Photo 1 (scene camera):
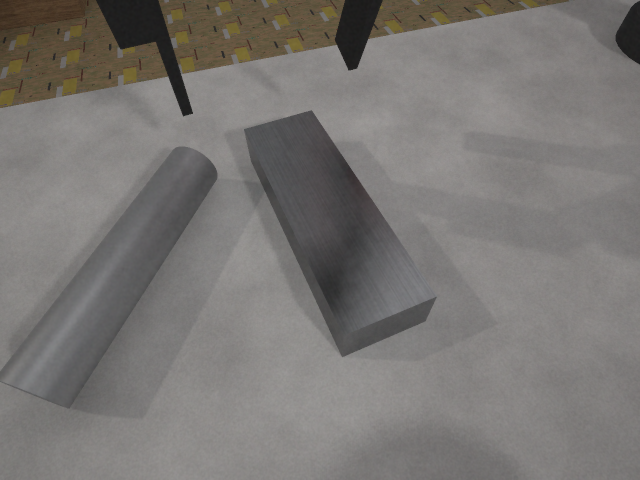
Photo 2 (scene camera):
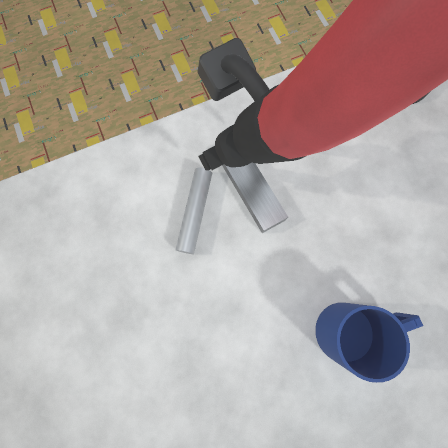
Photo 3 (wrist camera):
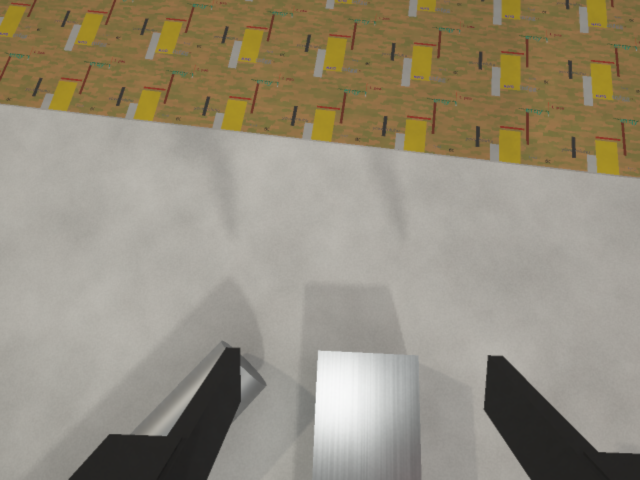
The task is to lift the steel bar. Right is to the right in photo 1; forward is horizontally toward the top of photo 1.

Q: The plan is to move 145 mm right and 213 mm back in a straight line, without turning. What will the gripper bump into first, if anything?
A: The mug
